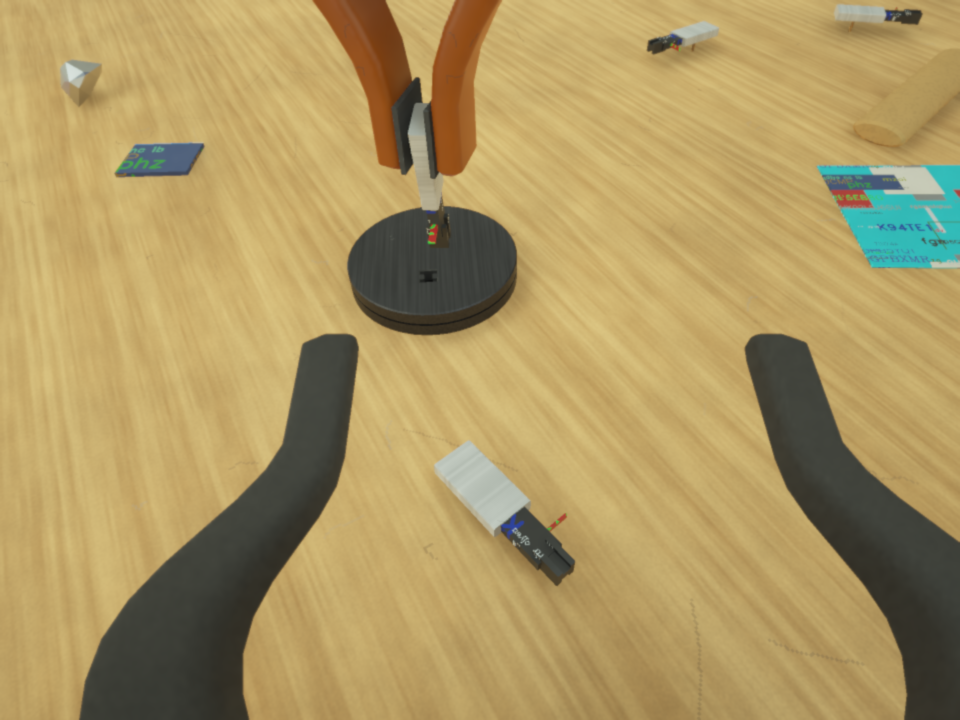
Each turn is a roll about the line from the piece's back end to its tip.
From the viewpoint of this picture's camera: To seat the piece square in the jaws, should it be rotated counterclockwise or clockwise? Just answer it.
Clockwise
